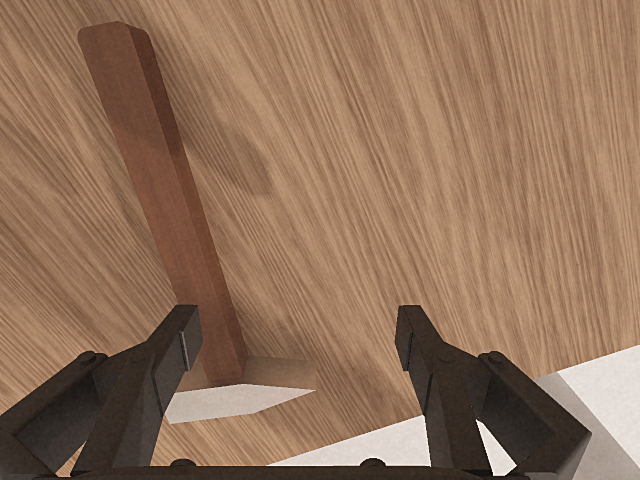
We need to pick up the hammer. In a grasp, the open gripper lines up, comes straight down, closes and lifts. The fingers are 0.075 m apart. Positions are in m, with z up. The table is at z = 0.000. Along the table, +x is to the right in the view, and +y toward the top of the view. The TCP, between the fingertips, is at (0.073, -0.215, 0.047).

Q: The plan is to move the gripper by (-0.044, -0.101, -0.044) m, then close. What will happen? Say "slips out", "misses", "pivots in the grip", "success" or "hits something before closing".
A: misses
